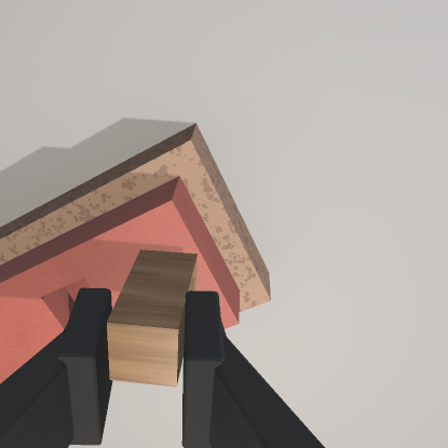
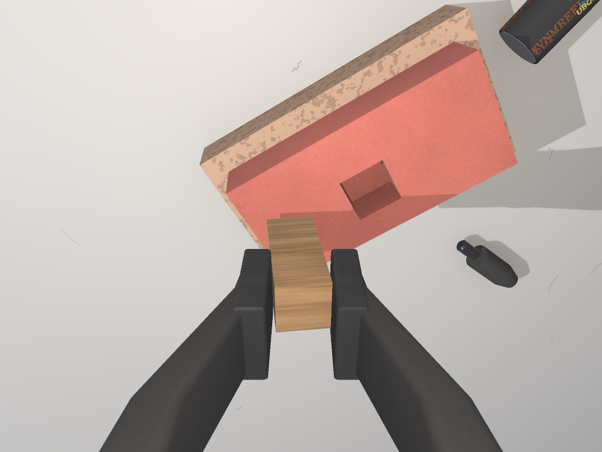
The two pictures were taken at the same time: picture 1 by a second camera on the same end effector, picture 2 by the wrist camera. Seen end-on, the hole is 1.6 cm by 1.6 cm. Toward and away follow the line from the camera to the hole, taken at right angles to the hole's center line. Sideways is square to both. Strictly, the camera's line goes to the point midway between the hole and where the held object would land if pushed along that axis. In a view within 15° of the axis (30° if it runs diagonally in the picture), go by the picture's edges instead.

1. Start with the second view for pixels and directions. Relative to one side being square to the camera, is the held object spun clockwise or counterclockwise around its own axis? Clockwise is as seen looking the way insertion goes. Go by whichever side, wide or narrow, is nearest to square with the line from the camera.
clockwise
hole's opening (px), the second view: (371, 190)
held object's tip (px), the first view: (168, 277)

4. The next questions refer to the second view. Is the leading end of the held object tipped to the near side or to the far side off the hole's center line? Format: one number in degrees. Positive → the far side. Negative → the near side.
-1.6

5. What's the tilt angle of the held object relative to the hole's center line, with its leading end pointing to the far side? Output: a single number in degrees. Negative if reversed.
-1.6

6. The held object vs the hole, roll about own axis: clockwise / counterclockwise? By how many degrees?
29.2° clockwise
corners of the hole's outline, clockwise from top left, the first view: (40, 297), (84, 277), (113, 320), (70, 337)
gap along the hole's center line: 3.6 mm
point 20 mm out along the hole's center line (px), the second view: (385, 217)
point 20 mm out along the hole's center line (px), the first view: (58, 347)
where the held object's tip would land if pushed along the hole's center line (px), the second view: (289, 232)
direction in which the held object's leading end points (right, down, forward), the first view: [0.16, -0.54, 0.83]
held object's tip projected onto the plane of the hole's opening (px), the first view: (169, 271)
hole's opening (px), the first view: (77, 308)
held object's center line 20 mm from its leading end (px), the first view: (156, 314)

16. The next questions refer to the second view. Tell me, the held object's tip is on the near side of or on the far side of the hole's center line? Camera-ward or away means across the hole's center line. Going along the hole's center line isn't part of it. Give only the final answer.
far side

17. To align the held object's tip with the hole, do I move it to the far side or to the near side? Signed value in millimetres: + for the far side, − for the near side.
-5.6
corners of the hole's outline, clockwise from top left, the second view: (339, 183), (382, 160), (401, 197), (360, 219)
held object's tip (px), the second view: (289, 237)

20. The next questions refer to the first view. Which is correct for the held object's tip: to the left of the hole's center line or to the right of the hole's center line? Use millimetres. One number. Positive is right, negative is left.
21.2
